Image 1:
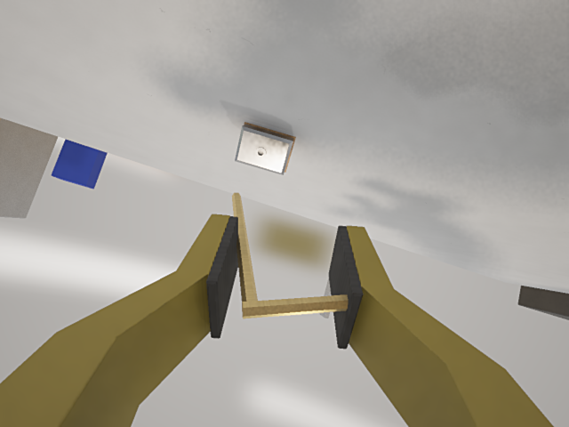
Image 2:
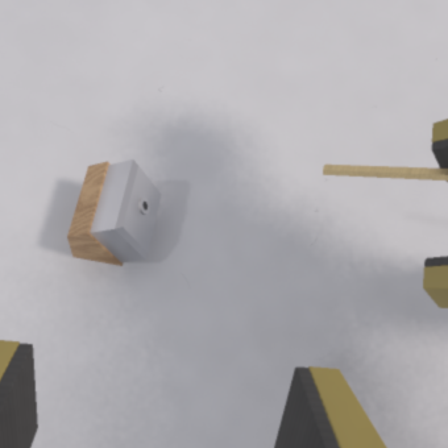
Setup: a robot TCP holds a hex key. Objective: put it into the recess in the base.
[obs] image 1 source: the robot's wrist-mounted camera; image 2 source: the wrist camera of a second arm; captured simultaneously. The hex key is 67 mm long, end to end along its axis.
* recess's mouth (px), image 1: (260, 152)
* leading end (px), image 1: (236, 195)
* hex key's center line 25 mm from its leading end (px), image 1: (239, 224)
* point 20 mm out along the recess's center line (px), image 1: (255, 160)
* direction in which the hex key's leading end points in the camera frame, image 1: [-0.19, -0.44, 0.88]
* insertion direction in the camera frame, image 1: [0.07, -0.38, 0.92]
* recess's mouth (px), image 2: (145, 205)
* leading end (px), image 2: (324, 169)
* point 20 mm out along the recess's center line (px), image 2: (189, 197)
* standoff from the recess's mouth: 71.5 mm
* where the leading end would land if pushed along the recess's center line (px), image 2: (140, 203)
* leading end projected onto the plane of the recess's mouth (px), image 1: (261, 158)
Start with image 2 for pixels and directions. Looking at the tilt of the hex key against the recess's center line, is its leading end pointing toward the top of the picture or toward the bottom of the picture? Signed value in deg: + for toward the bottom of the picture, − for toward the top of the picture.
-12
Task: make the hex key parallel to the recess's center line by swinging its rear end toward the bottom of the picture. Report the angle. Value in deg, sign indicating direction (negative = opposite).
-12
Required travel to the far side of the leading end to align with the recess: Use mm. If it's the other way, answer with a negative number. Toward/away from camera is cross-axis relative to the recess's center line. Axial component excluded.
3.3
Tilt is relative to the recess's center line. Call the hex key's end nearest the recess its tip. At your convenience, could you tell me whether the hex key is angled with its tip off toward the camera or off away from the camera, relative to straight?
Away
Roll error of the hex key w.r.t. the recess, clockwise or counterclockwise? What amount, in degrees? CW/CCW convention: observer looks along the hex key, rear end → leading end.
Can't tell exactly from this view: somewhere between 20° clockwise and 19° counterclockwise. I'd look again from closer, or from another side.
